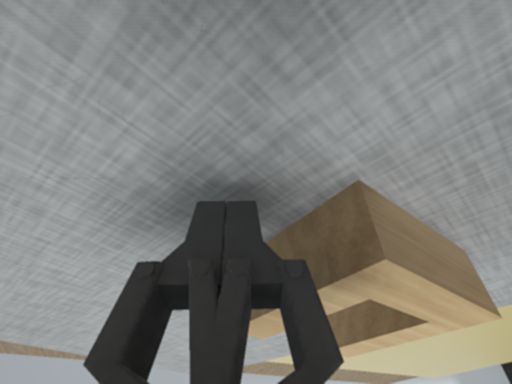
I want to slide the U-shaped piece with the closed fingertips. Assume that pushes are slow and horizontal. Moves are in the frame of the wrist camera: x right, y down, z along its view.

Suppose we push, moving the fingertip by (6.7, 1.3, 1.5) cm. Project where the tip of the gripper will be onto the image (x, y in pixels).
(393, 245)

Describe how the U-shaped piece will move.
It slides, and turns clockwise by about 30° (seen from above).
